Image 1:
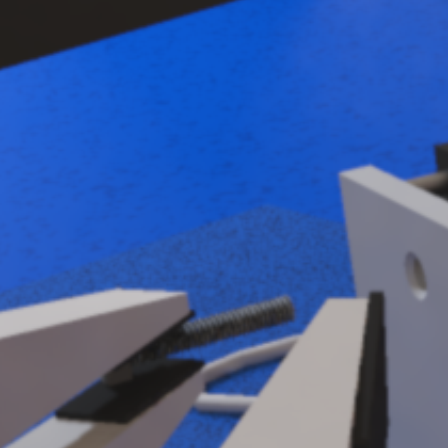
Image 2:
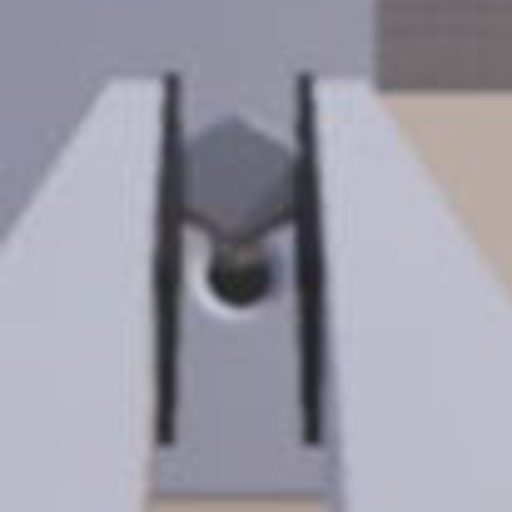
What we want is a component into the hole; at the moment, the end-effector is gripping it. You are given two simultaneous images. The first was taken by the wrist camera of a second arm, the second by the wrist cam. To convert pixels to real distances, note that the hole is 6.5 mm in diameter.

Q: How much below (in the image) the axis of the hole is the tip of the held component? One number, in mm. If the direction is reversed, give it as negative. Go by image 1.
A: -0.2
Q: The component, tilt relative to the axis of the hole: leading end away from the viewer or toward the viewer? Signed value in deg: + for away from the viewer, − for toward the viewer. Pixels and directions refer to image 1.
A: 0
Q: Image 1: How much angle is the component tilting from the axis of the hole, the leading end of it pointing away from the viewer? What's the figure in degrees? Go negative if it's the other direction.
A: 0
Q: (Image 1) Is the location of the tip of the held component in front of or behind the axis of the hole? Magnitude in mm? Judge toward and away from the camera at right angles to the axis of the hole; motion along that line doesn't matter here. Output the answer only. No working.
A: Behind, 0.7 mm
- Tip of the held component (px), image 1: [290, 308]
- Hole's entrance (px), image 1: [415, 275]
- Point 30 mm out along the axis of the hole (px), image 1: [258, 318]
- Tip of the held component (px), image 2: [238, 236]
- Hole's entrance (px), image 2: [238, 273]
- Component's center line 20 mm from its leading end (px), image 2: [238, 205]
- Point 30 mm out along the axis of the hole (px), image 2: [238, 236]
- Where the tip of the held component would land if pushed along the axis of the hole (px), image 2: [238, 266]
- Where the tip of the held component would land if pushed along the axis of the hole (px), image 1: [413, 274]
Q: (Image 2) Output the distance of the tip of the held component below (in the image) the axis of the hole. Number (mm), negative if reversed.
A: -0.7
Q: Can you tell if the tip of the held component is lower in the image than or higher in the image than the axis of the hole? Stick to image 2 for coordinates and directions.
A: Higher
